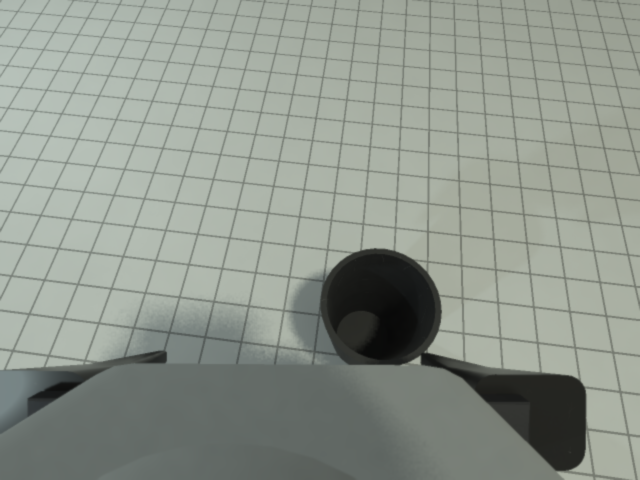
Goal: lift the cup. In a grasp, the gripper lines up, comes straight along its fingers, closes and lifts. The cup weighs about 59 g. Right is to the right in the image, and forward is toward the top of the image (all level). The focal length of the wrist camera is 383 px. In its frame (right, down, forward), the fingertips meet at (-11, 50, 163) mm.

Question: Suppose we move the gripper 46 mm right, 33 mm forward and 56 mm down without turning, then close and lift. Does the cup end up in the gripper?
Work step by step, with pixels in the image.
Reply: Open fingertips: (286, 312) and (467, 314)
Their height above the table: 81 mm
Way in: clear.
The fingers overlap it by 22 mm from their tips.
Width at the pads: 64 mm
Once gripped, the pads press on it about 10° from head-on.
Weight: about 59 g
Center of mass: (369, 323)
The pads can hold that.
Answer: Yes
